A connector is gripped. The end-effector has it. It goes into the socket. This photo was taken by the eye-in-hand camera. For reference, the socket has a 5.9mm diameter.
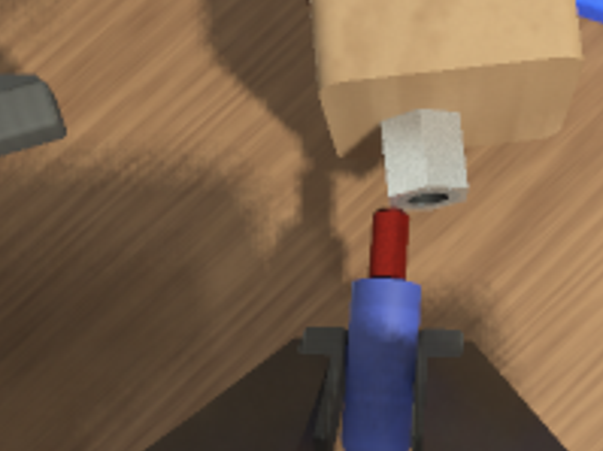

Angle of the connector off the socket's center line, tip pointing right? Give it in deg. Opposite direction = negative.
10

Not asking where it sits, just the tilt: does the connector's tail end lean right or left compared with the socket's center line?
Left

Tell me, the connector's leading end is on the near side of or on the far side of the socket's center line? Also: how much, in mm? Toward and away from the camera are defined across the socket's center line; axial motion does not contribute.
Far side, 2.4 mm

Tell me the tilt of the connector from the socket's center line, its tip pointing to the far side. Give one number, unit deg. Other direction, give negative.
-1

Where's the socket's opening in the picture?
(428, 198)

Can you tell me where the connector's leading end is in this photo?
(391, 210)

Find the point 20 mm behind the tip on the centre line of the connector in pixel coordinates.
(382, 346)

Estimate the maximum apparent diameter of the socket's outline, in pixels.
41 px

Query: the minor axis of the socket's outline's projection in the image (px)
11 px

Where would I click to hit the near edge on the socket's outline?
(428, 193)

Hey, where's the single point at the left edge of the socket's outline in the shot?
(407, 201)

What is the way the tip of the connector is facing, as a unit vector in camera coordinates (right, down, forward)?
[0.06, -0.99, 0.09]

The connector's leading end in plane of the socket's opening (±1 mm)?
Yes

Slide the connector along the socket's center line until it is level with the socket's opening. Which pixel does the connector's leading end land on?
(391, 207)
